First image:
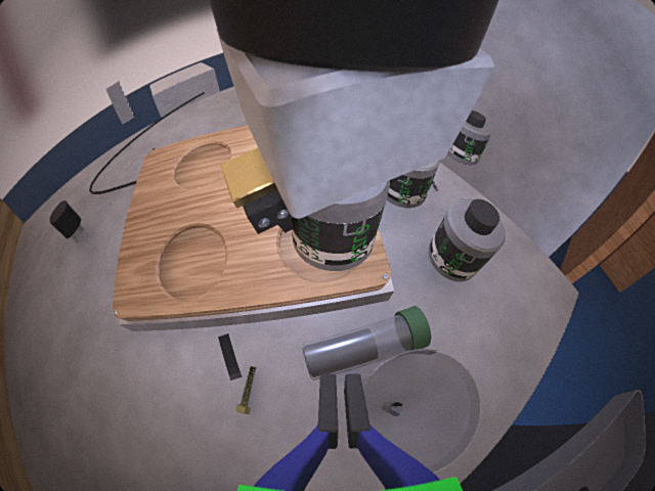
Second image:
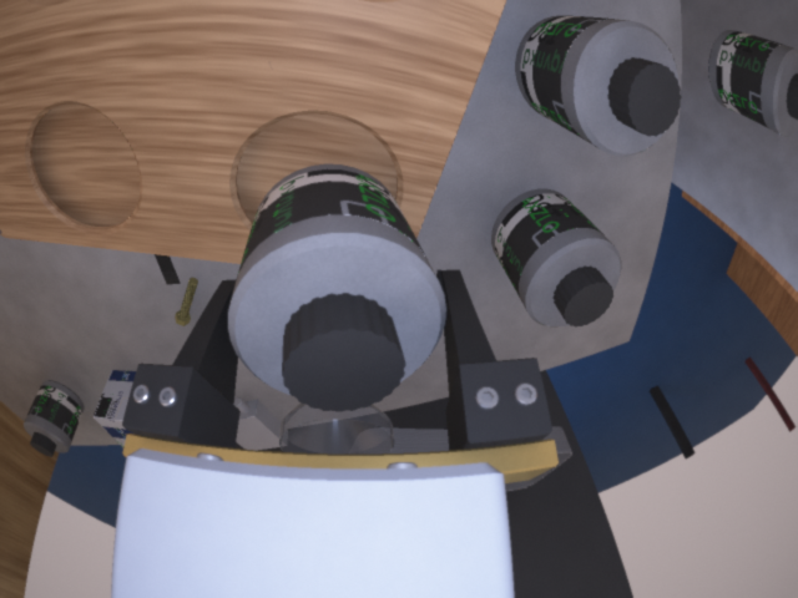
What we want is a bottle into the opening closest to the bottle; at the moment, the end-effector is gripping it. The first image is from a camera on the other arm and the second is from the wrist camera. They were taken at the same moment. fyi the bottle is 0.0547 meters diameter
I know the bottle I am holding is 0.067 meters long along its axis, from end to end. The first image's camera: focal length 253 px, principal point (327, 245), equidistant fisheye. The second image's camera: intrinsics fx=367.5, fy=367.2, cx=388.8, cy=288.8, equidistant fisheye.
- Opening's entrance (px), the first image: (321, 239)
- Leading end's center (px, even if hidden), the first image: (333, 238)
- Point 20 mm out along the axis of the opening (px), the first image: (321, 225)
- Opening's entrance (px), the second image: (315, 193)
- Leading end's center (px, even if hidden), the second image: (328, 234)
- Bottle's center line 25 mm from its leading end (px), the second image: (331, 271)
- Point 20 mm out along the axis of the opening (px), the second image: (310, 225)
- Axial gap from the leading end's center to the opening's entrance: 14.1 mm
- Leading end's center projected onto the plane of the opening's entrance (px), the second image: (329, 212)
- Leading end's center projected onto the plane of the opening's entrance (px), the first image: (332, 247)

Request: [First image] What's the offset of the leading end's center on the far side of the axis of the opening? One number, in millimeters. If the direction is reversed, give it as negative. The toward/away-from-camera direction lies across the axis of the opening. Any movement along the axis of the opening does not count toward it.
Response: -6.2

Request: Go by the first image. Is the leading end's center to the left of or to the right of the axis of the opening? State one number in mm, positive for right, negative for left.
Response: 8.2

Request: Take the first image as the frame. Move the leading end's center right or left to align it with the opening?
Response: Left

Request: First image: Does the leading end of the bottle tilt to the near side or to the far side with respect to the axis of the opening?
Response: Near side

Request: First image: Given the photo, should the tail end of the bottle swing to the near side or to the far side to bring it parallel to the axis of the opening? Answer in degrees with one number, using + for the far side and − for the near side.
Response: -13

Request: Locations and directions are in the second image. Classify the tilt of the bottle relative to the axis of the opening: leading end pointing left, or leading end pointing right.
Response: Left

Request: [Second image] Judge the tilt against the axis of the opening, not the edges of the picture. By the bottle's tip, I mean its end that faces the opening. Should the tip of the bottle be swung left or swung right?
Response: It should be swung right.
